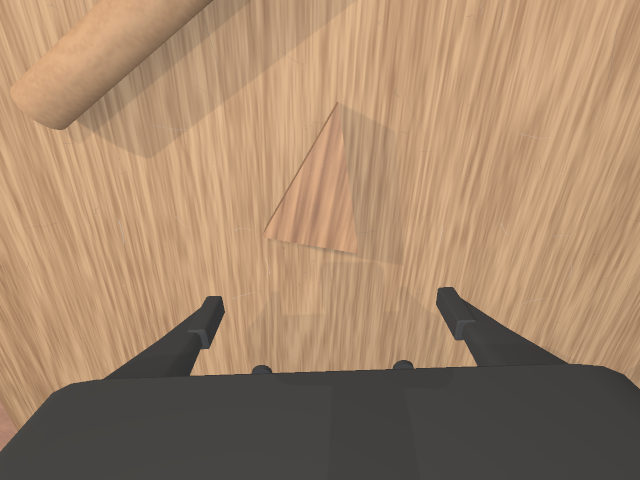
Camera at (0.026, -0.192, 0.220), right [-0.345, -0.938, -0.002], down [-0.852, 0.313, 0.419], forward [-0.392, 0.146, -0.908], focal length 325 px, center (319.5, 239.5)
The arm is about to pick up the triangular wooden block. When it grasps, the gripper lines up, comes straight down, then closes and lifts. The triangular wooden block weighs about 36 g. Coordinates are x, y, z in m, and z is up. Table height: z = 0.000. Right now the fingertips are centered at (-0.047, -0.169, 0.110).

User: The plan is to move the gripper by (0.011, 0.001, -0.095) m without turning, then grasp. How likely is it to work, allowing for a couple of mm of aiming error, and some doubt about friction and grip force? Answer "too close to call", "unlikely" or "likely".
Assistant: likely
